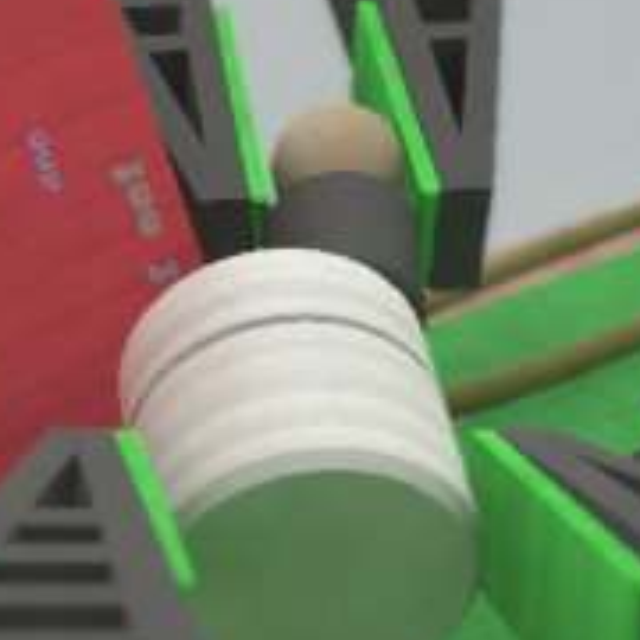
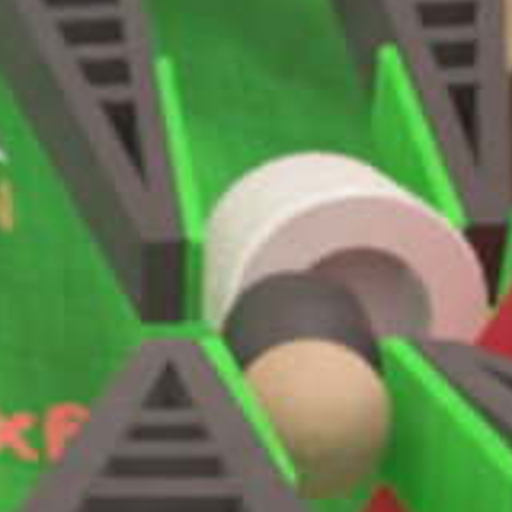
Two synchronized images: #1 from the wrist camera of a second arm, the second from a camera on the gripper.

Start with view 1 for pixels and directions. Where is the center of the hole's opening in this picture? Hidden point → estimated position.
[270, 372]
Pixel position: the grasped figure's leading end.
[343, 328]
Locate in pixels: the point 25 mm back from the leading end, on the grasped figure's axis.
[336, 161]
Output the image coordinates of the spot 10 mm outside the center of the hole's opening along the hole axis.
[255, 296]
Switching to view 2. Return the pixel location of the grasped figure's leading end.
[295, 342]
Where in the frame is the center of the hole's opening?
[357, 320]
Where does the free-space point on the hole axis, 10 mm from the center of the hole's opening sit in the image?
[382, 348]
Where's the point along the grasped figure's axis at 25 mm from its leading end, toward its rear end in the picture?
[310, 426]
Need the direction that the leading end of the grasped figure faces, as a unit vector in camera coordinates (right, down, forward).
[0.10, -0.24, 0.97]
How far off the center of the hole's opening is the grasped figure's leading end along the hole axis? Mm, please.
6.0 mm
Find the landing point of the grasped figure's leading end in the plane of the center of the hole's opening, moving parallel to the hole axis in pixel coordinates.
[284, 326]
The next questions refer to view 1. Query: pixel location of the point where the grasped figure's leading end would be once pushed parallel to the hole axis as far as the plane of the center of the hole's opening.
[355, 374]
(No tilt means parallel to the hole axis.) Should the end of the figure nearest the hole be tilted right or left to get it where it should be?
right
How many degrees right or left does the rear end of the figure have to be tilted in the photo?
7.2° left.
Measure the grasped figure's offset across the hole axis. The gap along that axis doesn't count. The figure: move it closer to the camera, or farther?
Closer
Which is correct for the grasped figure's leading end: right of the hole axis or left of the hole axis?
right
